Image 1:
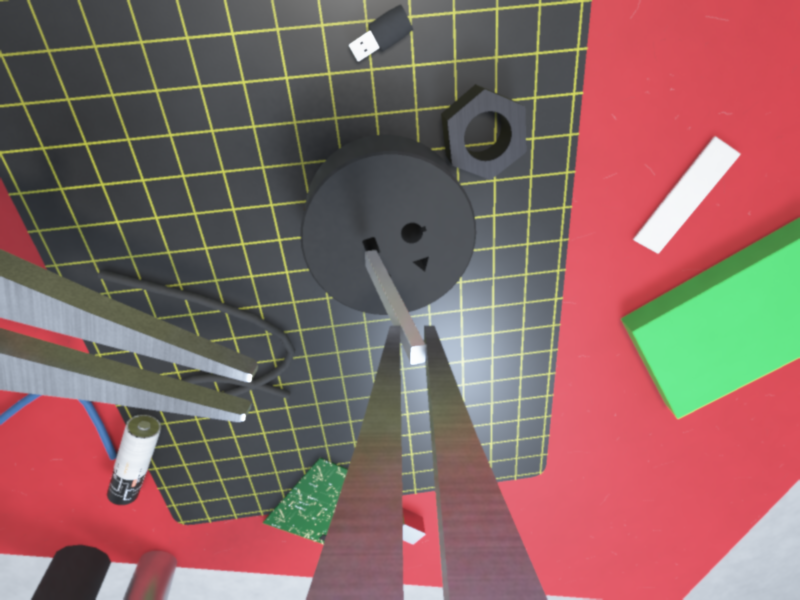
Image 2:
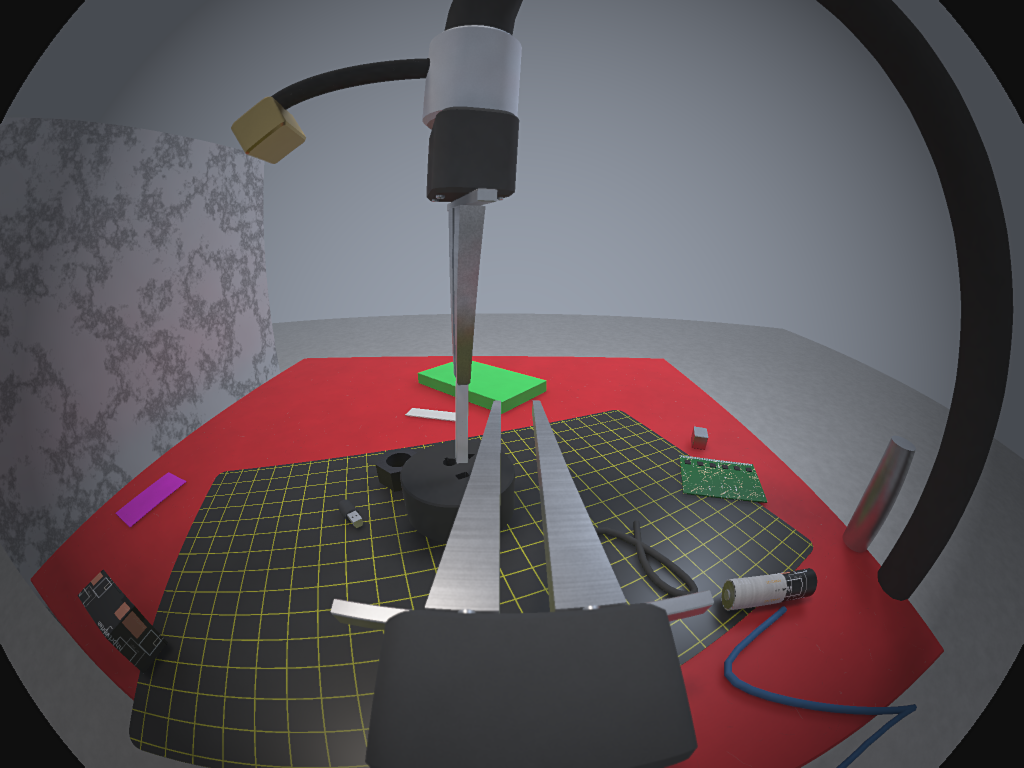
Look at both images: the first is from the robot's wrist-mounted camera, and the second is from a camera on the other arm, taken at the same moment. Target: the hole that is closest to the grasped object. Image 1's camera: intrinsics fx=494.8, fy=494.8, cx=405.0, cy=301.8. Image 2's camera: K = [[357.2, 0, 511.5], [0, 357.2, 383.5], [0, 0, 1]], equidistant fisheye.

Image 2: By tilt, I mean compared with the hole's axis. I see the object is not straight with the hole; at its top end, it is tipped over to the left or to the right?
It is tipped to the right.
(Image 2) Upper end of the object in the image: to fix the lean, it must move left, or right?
left
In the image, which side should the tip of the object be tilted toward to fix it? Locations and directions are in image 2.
Right
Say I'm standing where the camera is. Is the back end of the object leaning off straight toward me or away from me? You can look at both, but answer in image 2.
Away
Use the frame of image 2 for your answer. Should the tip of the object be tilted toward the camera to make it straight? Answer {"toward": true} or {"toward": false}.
{"toward": false}
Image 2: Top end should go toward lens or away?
toward
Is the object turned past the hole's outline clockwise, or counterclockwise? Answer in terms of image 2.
clockwise
